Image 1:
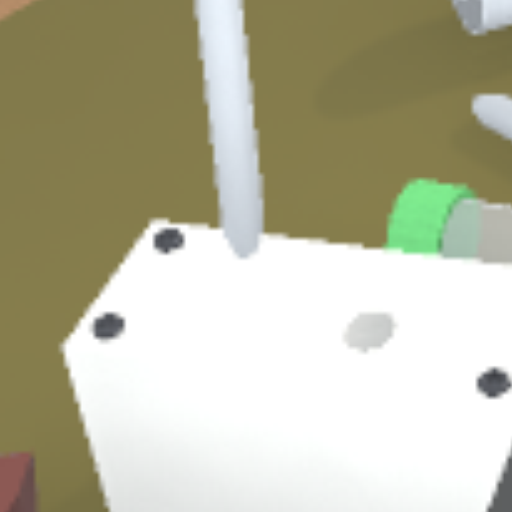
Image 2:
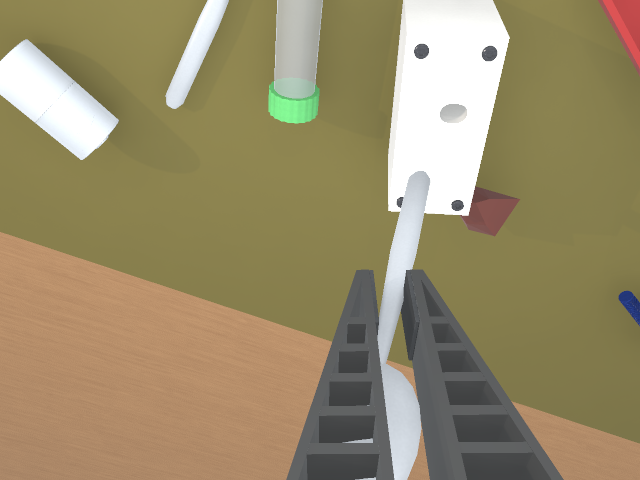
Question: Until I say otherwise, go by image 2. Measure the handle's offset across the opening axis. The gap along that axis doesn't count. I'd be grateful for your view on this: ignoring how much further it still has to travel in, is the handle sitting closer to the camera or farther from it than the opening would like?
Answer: farther

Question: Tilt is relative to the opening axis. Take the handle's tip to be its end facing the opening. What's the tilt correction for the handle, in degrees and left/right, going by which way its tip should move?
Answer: 10° left

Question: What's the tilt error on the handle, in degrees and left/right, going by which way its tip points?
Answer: 10° right

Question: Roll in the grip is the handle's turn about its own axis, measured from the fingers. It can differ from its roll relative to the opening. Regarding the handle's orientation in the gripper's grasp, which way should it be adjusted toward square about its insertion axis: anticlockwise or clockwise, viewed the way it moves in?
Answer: Clockwise

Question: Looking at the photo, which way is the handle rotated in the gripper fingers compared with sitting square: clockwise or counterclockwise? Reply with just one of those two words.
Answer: counterclockwise

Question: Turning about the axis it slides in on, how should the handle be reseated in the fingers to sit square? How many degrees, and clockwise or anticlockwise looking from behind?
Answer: 15 degrees clockwise

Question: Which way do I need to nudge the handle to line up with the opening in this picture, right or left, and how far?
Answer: Right, 15 mm

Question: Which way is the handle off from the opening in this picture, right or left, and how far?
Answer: Left, 15 mm

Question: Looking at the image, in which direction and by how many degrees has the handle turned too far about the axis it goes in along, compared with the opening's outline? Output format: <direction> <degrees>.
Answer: counterclockwise 15
